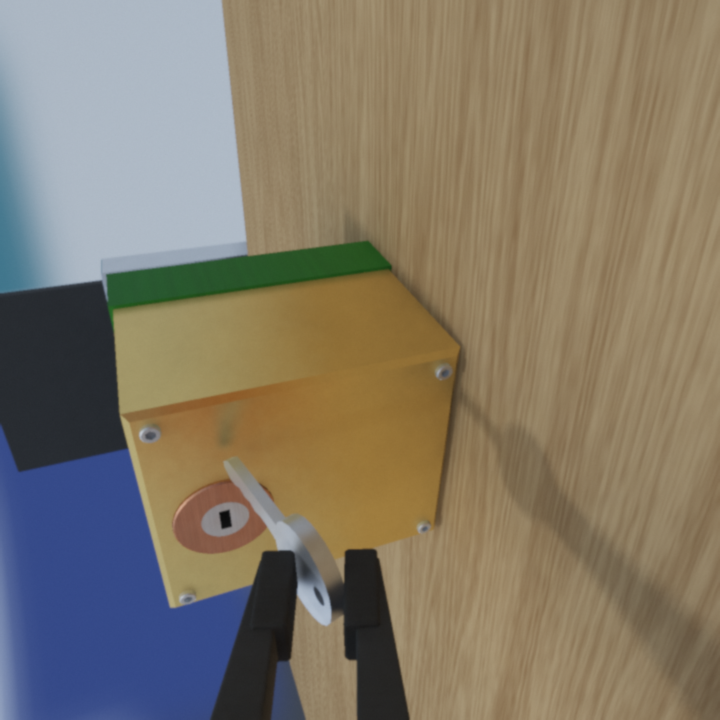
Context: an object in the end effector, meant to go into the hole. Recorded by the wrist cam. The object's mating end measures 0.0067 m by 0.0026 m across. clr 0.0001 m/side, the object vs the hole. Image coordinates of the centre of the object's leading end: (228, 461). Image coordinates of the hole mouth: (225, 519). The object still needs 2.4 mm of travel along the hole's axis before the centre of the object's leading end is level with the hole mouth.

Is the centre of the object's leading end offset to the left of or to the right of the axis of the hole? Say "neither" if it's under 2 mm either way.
right

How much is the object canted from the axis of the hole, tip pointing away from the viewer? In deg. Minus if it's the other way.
1

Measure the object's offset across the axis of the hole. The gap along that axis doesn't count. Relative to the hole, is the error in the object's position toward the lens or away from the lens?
Toward the lens

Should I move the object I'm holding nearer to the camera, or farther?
I should move it farther.

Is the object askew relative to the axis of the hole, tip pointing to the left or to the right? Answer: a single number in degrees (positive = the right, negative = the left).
-15
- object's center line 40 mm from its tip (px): (314, 575)
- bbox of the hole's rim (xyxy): [218, 509, 232, 529]
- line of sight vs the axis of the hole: 49°
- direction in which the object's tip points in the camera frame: [-0.58, -0.44, 0.68]
